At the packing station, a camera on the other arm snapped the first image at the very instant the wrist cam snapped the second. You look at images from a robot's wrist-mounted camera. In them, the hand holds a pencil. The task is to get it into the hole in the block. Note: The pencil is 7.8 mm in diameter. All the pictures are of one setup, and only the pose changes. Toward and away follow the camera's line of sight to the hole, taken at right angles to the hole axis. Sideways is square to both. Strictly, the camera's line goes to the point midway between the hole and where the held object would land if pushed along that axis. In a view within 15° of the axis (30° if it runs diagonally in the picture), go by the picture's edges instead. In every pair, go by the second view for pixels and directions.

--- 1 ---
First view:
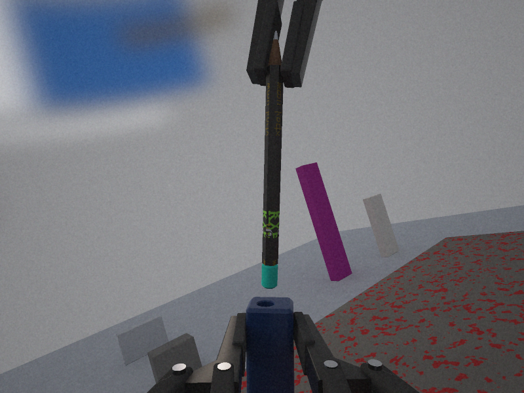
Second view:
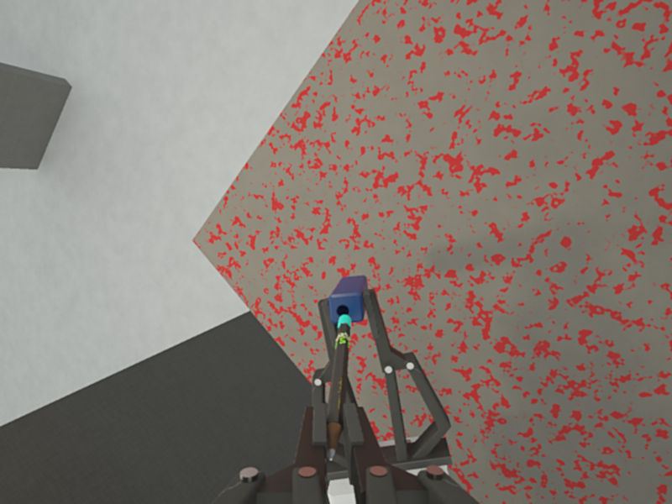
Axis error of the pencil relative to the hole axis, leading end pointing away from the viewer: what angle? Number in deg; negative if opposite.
-6.2

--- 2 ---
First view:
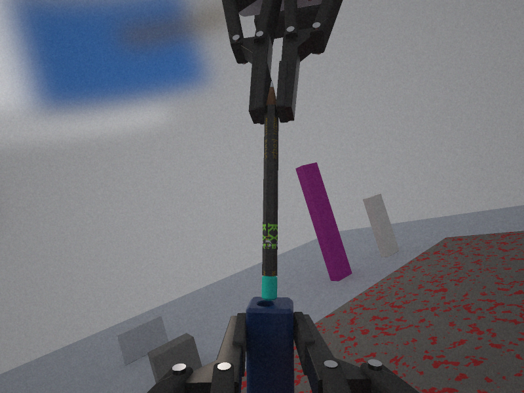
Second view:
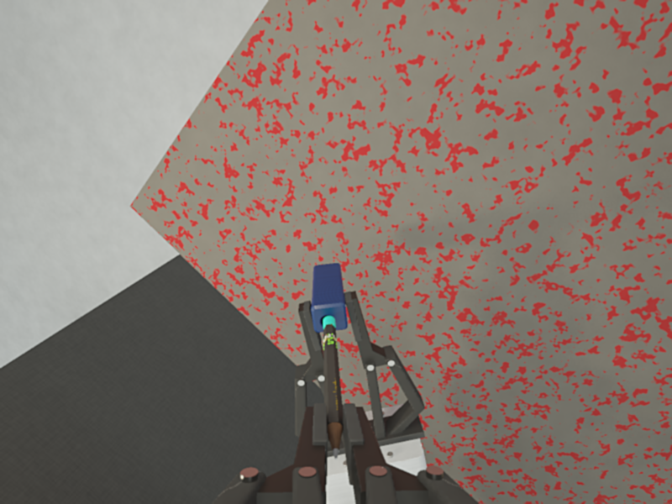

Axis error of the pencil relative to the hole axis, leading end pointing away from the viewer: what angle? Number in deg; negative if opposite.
7.0

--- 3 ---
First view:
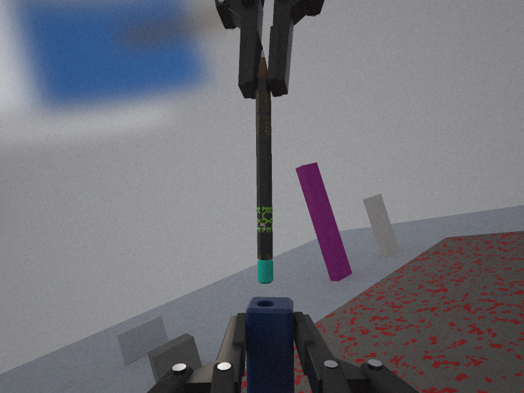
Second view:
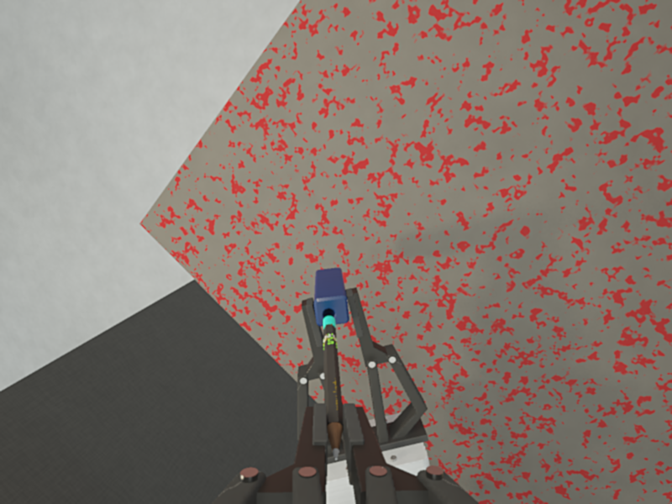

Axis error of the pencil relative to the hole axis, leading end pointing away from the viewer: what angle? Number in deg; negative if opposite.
0.0
